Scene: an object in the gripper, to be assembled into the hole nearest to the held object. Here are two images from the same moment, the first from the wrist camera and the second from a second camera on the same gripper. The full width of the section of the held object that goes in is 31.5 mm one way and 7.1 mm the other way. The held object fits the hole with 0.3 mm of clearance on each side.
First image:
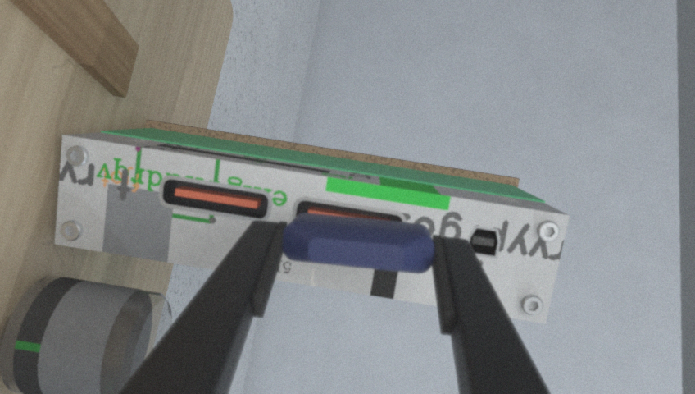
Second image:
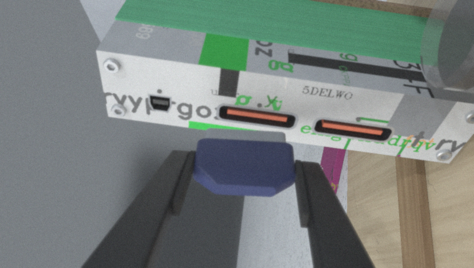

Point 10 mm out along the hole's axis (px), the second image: (256, 133)
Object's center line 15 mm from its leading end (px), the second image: (244, 164)
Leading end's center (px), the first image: (362, 230)
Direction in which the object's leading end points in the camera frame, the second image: [0.04, -0.71, 0.70]
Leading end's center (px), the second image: (245, 135)

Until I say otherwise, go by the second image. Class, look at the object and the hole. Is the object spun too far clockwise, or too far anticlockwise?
anticlockwise

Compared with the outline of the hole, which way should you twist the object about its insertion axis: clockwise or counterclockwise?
Twist it clockwise.

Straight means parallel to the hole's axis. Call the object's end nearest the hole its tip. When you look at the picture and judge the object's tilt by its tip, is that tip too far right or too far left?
The tip is too far left.

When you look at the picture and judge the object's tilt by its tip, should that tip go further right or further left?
The tip should go further right.
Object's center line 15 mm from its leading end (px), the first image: (358, 242)
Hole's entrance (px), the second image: (257, 117)

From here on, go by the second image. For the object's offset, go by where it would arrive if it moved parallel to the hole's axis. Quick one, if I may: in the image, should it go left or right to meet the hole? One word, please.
right

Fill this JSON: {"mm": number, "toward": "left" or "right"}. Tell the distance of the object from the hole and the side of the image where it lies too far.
{"mm": 4.2, "toward": "left"}
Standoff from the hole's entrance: 11.7 mm
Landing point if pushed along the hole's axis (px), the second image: (247, 115)
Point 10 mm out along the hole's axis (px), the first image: (347, 227)
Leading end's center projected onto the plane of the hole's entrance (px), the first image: (362, 222)
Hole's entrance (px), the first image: (348, 220)
